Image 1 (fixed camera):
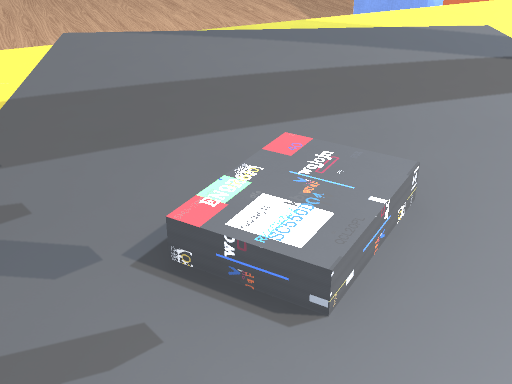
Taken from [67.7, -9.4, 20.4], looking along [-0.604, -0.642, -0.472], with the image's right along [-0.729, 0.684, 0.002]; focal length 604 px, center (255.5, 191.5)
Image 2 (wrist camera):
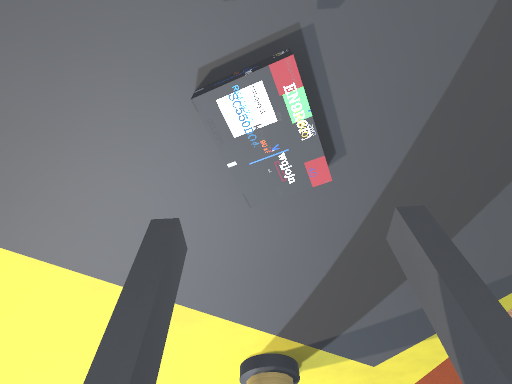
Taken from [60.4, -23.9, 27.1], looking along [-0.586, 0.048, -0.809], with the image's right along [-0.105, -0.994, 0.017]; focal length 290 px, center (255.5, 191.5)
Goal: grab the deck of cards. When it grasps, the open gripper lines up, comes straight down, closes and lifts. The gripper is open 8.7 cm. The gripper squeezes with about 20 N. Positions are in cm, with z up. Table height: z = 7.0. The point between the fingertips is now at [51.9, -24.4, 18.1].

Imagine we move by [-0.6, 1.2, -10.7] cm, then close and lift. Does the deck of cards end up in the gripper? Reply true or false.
false

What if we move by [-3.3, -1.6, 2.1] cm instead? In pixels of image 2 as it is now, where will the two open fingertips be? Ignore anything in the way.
[230, 318] and [434, 309]

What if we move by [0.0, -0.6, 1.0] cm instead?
[194, 248] and [415, 237]

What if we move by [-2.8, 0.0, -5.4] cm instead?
[210, 205] and [348, 198]

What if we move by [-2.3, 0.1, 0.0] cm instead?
[194, 268] and [379, 259]
